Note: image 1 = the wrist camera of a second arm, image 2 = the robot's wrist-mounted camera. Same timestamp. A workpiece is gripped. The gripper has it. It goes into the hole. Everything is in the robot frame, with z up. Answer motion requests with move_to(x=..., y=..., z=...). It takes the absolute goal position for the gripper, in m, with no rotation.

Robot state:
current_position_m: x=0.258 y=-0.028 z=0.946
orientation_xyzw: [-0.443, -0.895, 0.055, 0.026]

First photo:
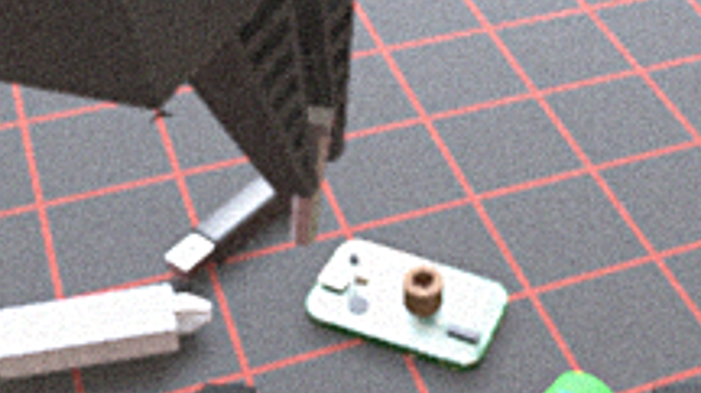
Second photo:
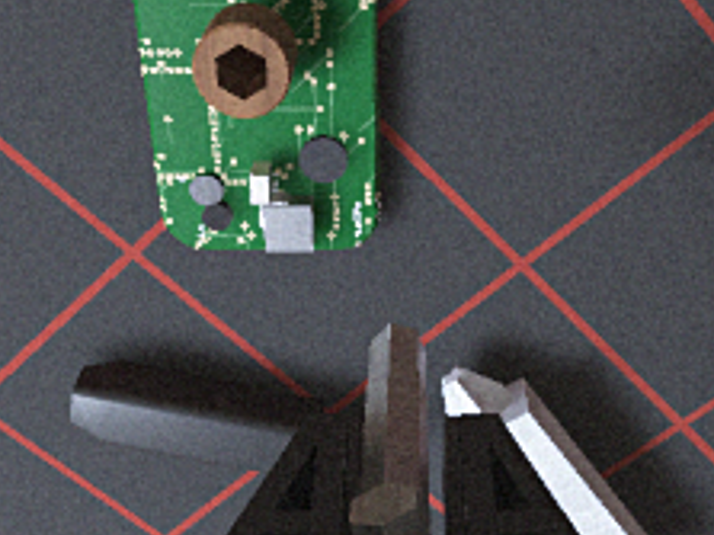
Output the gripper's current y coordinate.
-0.028 m

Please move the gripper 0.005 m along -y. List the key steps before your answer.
Now at x=0.258 y=-0.028 z=0.946
Move by x=0.000 y=-0.005 z=0.000
x: 0.258 + 0.000 = 0.258
y: -0.028 - 0.005 = -0.033
z: 0.946 + 0.000 = 0.946
Answer: move_to(x=0.258, y=-0.033, z=0.946)
